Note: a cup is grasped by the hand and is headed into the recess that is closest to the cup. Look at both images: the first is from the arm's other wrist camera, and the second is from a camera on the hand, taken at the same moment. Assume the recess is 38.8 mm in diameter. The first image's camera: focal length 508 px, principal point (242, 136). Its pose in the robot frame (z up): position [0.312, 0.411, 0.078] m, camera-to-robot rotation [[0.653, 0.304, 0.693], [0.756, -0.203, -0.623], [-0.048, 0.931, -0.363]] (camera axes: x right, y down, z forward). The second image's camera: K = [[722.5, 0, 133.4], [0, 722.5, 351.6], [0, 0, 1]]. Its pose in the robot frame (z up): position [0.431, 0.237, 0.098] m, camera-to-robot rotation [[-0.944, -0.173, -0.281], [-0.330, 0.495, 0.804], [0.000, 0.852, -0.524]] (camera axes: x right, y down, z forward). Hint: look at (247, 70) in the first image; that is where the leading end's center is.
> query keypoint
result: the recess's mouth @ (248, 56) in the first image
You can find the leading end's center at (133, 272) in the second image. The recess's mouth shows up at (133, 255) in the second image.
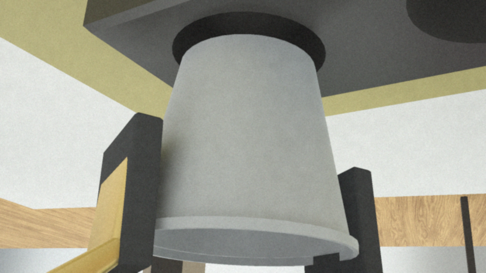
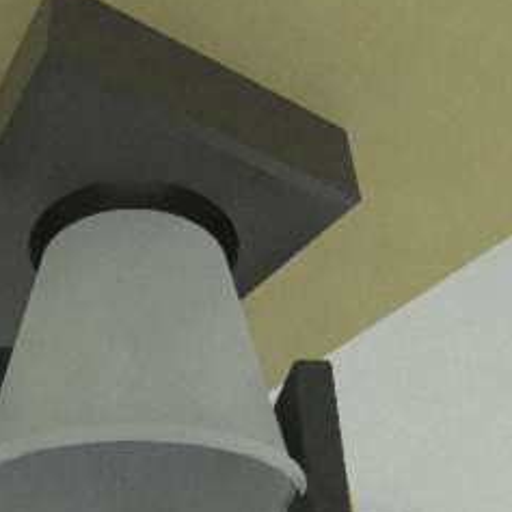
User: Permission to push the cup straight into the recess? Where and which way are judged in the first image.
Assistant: Yes. It's lined up and straight, so slide it straight in.
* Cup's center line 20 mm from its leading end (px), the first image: (244, 145)
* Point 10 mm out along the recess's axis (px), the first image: (246, 92)
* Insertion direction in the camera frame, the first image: [0.05, -0.93, 0.36]
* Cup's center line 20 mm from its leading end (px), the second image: (133, 367)
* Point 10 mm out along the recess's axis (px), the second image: (133, 299)
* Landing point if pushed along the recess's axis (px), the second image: (133, 255)
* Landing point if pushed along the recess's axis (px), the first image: (248, 56)

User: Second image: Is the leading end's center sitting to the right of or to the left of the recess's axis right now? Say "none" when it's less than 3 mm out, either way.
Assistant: none
